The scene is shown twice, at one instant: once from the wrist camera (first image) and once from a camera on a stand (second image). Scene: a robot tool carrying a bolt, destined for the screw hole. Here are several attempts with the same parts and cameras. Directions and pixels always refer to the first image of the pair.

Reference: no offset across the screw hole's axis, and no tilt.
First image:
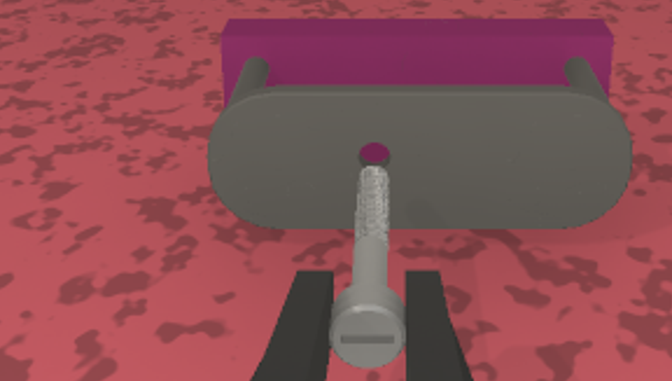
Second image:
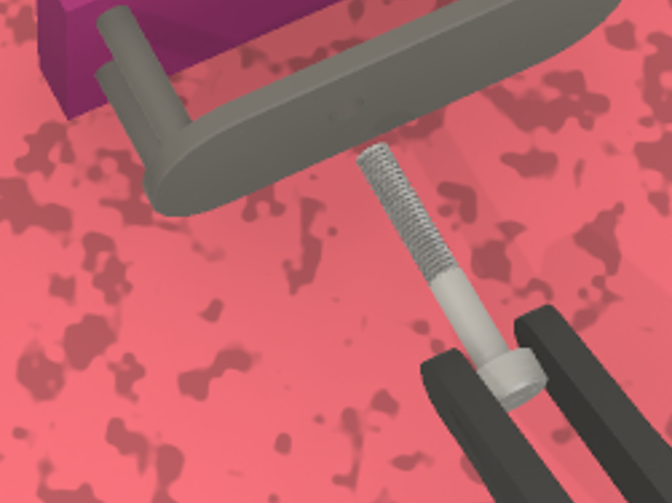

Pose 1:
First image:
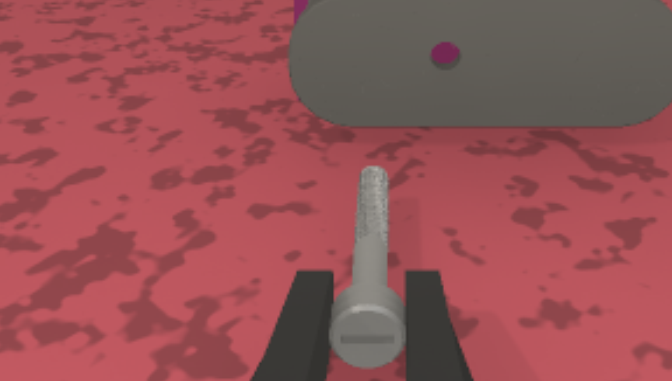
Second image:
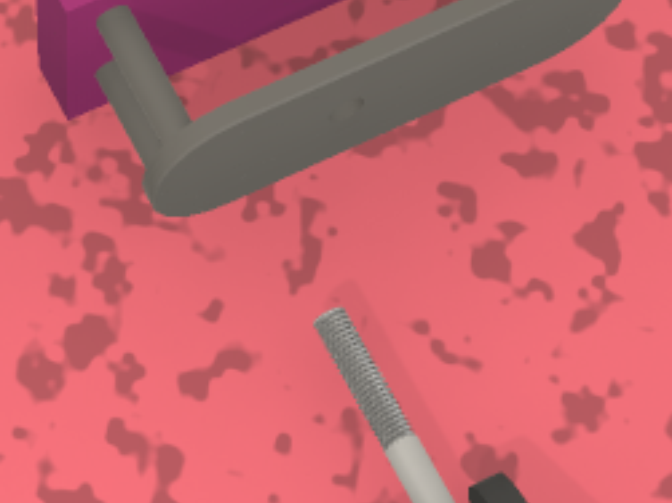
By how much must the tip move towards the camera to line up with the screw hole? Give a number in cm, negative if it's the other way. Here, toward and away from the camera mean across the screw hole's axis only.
1.24
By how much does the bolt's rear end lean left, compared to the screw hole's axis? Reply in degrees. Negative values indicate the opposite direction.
0
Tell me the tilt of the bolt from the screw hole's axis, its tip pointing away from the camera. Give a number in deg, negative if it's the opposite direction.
0
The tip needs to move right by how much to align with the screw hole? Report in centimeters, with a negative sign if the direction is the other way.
1.35

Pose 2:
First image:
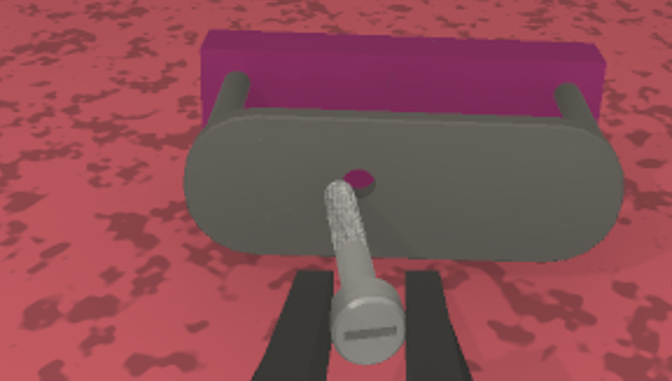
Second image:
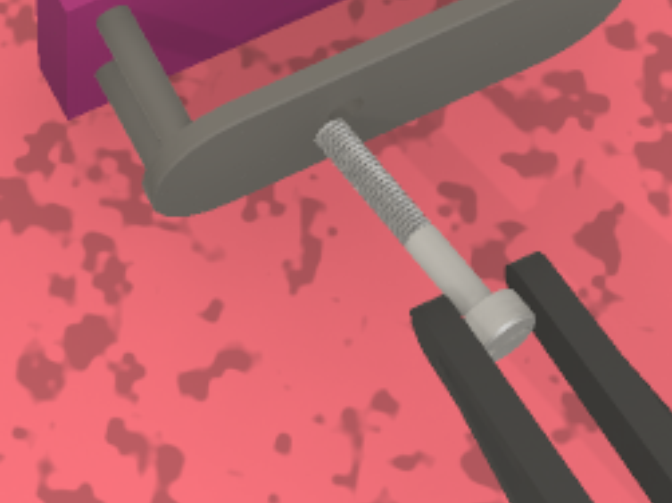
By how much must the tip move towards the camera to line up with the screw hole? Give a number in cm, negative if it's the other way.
0.13
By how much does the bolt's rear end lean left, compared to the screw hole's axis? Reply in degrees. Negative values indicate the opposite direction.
-8
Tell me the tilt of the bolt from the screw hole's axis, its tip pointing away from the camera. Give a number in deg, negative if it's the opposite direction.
7
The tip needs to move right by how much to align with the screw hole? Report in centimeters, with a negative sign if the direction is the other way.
0.32

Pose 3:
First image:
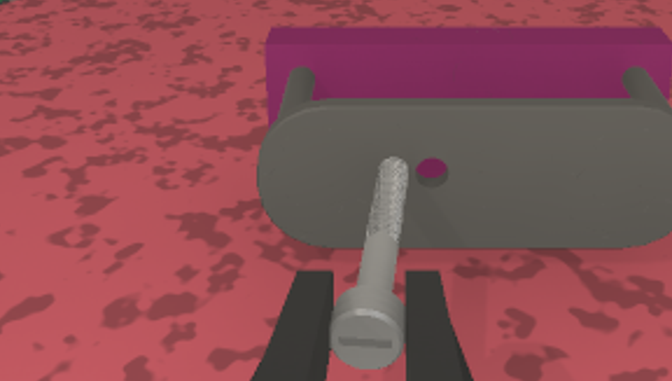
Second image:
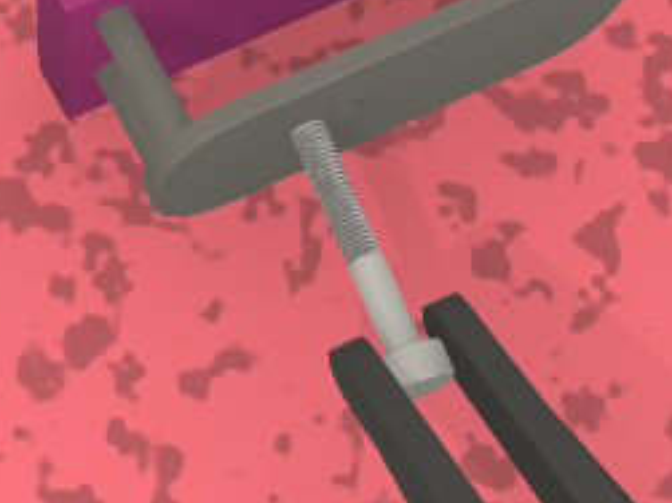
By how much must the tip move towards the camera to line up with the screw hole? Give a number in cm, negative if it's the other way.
-0.12
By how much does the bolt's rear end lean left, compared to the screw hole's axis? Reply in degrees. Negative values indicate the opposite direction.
5
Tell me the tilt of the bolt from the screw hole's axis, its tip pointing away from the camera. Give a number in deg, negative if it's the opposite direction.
-3
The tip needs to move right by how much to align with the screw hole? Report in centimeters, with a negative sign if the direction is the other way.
0.62

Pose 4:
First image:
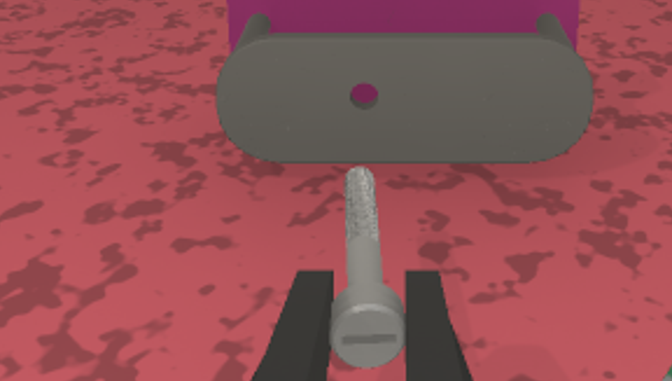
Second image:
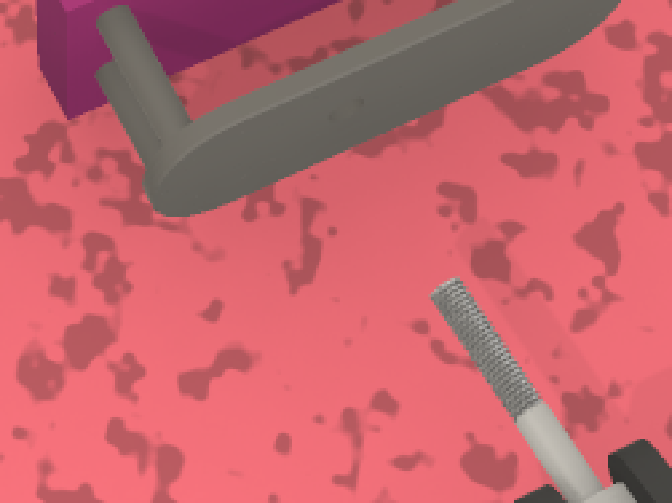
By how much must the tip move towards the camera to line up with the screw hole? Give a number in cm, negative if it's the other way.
0.24
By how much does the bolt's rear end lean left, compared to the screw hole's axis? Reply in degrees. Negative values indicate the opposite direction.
-4
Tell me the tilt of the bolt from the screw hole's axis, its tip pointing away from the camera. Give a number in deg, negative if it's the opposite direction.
0
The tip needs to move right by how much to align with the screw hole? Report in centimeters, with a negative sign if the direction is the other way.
-0.02
